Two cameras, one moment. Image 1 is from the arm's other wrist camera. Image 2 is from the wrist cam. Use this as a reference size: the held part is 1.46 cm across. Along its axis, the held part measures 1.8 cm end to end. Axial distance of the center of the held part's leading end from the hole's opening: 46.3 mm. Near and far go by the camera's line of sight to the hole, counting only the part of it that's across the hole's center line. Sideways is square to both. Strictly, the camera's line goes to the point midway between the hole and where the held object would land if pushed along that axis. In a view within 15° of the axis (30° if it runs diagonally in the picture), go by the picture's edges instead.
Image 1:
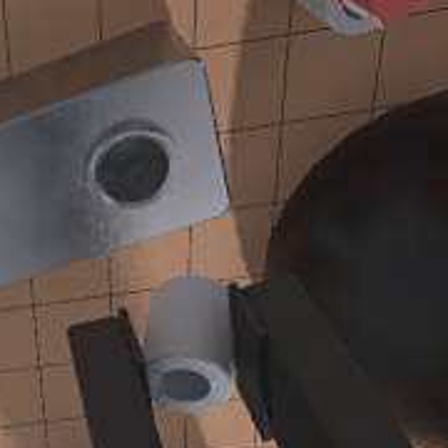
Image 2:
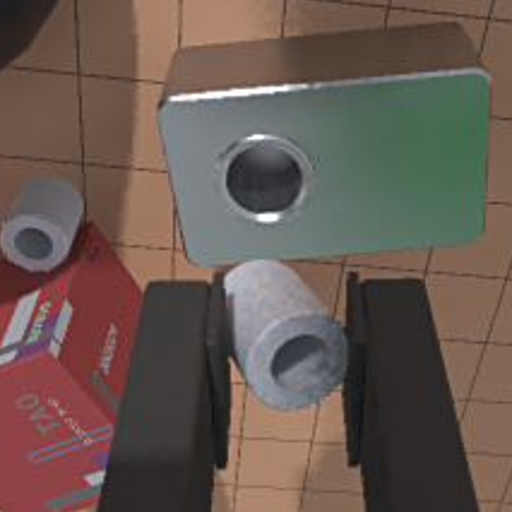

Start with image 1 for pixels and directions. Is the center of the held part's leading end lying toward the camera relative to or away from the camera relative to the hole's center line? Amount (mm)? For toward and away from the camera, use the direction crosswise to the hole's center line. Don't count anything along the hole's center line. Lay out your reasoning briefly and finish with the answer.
Image 1: leading end at (193, 306), hole at (134, 172)
Image 2: leading end at (257, 306), hole at (264, 183)
Let g be the gap along the axis, d the offset away from image 1's camera, and s the offset to the right in image 1
s ≈ -1.1 mm
In image 1 it looks 25.0 mm out along the axis: 0.45 g + 0.89 d + 0.01 s = 25.0
In image 2 it looks 17.8 mm out along the axis: 0.47 g - 0.84 d + 0.28 s = 17.8
Solving: g = 46.6 mm, d = 4.5 mm
So: away, 4.5 mm
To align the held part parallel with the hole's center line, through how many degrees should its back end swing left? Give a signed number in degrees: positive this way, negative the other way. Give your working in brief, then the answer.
Leading end at (193, 306)
10 mm back along its center line: (188, 348)
If it were straight, that would be at (208, 338)
The difference has a component of 23.3 px left
At about 6.37 px/mm, that's 23.3 / 6.37 = 3.7 mm
Its back end leans asin(3.7 / 10) = 22° that way, so its leading end points right
So: -22
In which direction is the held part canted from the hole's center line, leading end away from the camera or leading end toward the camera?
toward
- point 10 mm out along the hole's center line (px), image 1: (144, 192)
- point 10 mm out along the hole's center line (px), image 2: (263, 209)
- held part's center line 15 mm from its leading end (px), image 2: (293, 352)
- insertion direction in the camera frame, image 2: [-0.02, -0.61, 0.79]
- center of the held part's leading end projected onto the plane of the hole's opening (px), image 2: (262, 161)
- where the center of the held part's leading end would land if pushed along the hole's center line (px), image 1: (137, 191)
